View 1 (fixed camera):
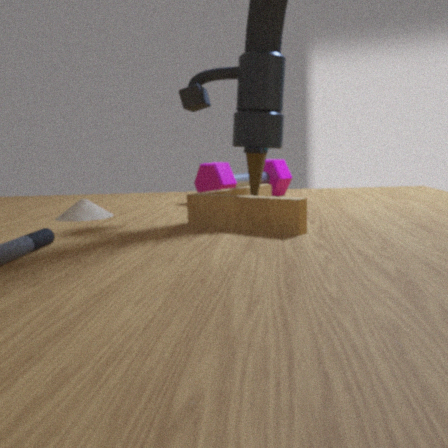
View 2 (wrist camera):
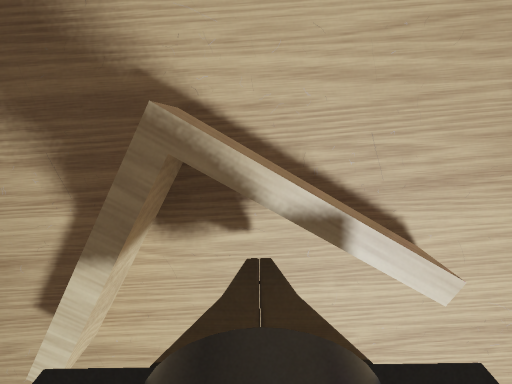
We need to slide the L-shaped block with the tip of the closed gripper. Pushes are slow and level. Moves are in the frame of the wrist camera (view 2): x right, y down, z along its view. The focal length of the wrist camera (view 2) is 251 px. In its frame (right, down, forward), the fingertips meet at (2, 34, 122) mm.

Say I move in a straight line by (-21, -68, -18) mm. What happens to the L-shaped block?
It slides, and turns counterclockwise by about 20° (seen from above).

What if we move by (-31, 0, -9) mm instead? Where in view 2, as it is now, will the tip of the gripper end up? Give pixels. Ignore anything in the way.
(191, 268)

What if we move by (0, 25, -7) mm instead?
(259, 321)

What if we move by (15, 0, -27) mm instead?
(300, 282)
